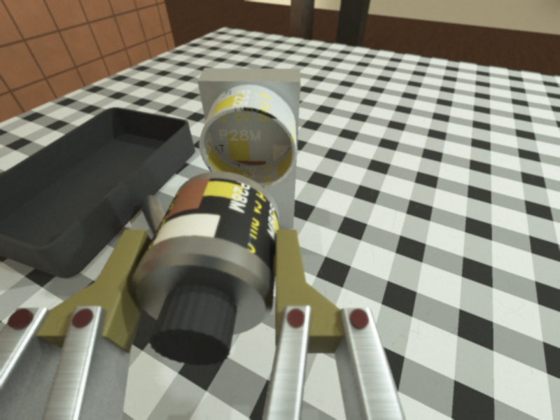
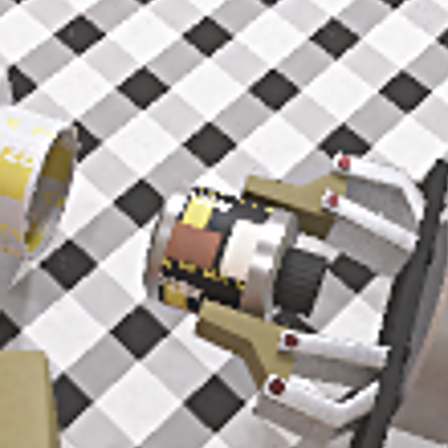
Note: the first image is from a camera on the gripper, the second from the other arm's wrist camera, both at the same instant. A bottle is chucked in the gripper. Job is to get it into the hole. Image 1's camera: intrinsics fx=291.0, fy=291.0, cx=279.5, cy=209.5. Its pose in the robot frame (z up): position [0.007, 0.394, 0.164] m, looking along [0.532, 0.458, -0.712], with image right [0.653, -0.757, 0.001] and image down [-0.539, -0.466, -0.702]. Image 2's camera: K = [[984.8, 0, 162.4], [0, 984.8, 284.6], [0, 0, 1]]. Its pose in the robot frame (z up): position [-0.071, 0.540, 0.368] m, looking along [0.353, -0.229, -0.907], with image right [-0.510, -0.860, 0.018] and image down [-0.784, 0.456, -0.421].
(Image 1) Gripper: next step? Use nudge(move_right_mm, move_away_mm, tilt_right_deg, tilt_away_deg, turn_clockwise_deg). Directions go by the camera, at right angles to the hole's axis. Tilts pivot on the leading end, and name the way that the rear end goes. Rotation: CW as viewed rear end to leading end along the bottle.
nudge(3.8, -0.1, 3, 4, 0)
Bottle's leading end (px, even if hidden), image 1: (227, 212)
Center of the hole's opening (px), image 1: (248, 153)
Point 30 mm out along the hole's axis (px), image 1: (240, 195)
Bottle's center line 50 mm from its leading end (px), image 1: (192, 340)
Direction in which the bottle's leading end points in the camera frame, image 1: [0.05, -0.65, 0.76]
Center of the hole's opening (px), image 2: (52, 193)
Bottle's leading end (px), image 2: (163, 239)
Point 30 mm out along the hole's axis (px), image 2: (136, 221)
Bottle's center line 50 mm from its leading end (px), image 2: (312, 285)
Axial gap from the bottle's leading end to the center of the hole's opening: 40.8 mm
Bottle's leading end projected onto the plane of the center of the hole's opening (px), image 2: (47, 201)
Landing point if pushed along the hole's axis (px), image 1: (240, 151)

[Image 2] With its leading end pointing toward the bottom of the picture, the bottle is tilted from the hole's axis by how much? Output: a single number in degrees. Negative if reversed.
1

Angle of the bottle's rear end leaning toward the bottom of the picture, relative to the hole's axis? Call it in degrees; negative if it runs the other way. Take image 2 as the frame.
-1
